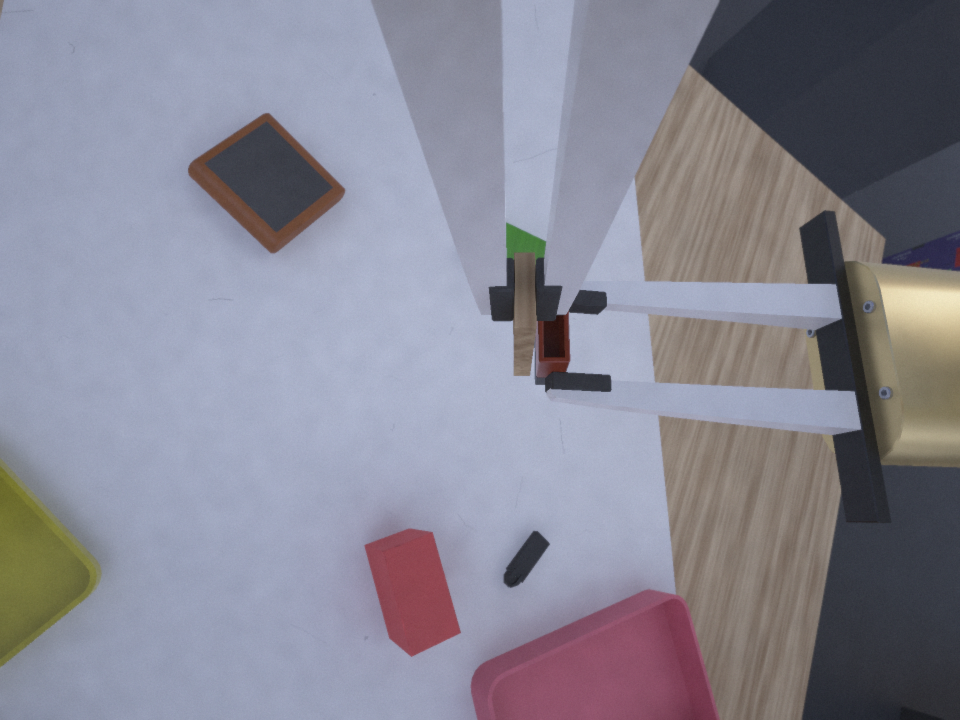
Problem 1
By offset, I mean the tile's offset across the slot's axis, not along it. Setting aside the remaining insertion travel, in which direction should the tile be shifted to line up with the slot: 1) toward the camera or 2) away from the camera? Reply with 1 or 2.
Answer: 2
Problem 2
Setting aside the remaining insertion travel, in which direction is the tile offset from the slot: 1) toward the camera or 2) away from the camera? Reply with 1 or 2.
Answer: 1
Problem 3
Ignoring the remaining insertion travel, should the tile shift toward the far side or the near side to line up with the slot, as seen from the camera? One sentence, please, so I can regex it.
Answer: It should shift toward the far side.
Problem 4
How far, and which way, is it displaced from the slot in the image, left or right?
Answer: 10 mm left
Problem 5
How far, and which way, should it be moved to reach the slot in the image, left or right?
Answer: 10 mm right
